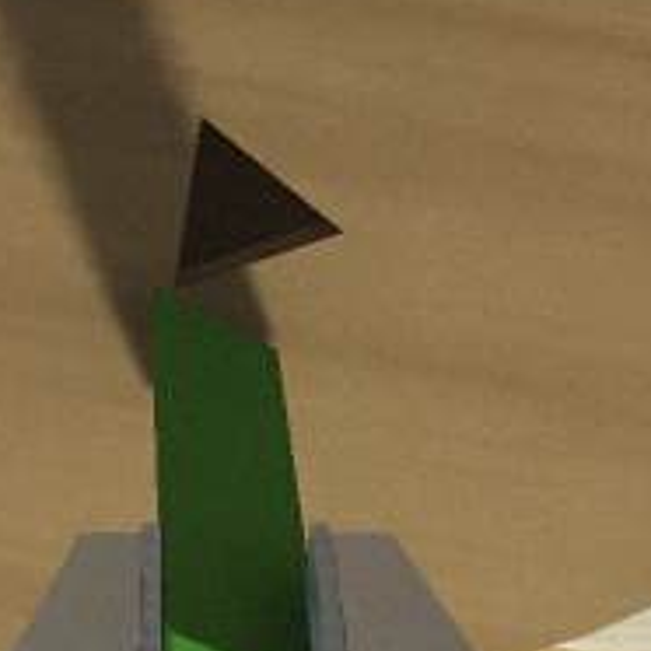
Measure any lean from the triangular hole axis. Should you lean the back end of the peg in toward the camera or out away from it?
toward
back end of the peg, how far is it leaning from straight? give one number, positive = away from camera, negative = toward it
+3°
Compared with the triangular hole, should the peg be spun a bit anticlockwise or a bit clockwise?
clockwise
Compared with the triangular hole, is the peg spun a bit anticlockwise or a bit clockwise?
anticlockwise
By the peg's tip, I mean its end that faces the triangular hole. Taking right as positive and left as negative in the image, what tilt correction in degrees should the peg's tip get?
5°
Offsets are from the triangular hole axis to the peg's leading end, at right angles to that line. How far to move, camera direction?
10.5 mm toward the camera.
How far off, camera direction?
10.5 mm too far from the camera.
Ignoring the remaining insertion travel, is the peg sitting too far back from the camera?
Yes.
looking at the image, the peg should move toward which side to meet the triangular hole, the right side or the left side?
the right side
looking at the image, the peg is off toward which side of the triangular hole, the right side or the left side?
the left side
